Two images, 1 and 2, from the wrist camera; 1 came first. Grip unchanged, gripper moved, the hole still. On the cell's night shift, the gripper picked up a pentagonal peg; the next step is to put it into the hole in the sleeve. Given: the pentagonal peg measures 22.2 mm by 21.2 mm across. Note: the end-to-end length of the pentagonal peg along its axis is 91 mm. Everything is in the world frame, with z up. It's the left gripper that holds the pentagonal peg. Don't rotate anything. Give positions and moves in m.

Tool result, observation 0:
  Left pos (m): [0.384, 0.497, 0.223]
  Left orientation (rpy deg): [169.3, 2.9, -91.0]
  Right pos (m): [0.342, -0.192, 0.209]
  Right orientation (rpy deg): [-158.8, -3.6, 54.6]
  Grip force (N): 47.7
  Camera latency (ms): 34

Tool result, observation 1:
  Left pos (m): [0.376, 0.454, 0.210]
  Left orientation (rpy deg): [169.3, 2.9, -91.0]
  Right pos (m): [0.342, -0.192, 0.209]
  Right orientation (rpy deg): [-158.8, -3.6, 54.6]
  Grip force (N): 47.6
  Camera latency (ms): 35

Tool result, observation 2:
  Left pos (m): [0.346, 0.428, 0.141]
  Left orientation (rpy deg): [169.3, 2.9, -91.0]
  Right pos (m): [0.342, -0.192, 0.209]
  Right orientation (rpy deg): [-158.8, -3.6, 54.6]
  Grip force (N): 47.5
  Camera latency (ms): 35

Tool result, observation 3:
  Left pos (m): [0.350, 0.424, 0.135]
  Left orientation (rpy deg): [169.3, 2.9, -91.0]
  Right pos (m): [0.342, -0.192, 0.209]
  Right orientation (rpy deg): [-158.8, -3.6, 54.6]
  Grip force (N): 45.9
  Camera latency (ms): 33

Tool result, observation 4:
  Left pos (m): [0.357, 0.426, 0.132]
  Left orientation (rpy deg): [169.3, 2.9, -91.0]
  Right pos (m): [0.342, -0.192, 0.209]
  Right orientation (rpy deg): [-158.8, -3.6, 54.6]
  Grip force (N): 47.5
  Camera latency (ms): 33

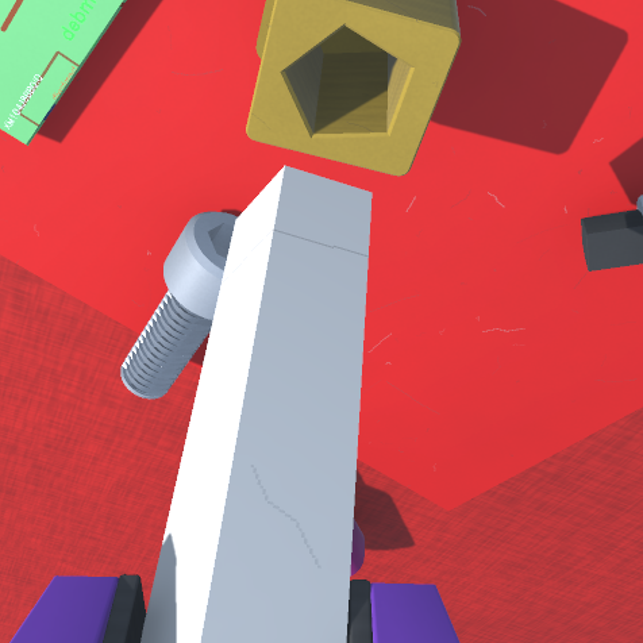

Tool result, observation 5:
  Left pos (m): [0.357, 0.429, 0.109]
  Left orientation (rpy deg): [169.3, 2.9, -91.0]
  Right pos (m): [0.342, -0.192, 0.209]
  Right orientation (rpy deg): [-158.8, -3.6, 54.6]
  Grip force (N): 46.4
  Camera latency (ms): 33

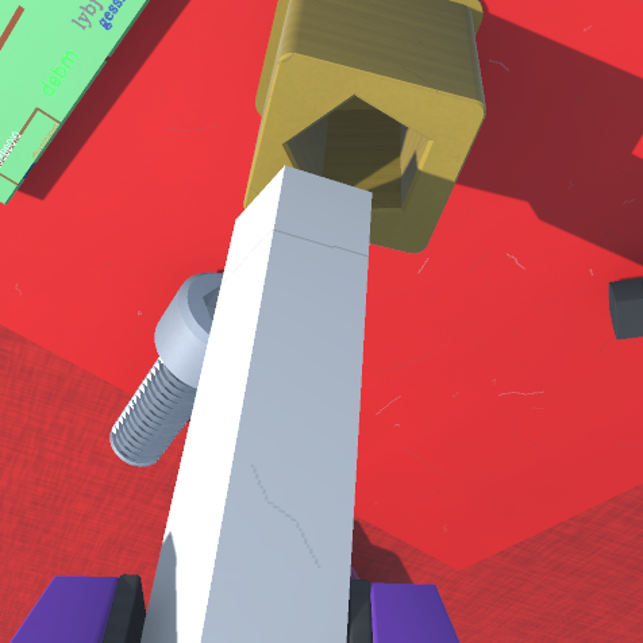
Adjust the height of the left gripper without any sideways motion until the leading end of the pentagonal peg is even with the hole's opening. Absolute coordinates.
[0.357, 0.429, 0.098]

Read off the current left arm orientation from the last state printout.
[169.3, 2.9, -91.0]
